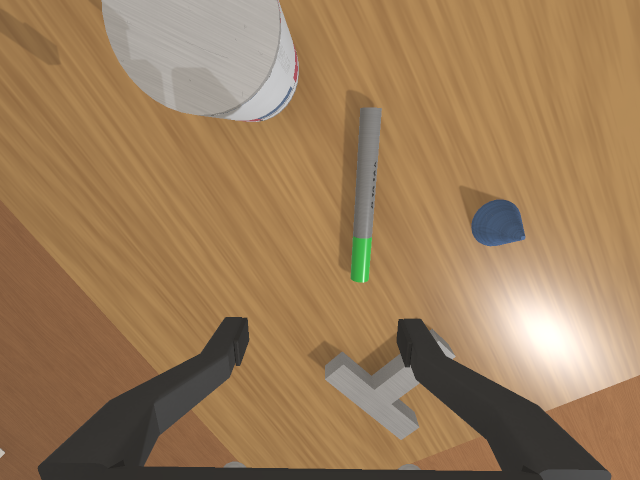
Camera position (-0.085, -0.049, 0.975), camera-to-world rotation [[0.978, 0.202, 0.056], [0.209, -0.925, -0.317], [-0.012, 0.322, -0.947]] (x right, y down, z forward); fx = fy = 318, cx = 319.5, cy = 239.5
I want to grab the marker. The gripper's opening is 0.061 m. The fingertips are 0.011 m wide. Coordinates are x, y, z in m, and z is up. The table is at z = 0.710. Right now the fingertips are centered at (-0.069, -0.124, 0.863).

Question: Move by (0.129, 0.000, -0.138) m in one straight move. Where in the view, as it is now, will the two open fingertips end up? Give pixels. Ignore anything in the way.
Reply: (435, 261) and (508, 262)

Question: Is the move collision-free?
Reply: Yes
